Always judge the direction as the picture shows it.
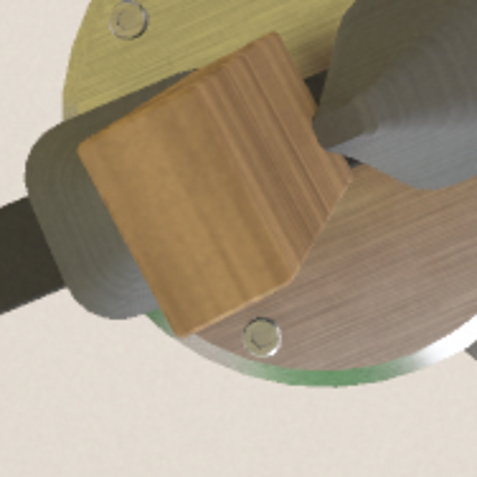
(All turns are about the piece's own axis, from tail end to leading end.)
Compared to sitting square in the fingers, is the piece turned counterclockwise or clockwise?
Counterclockwise

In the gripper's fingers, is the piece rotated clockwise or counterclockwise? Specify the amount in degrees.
5° counterclockwise
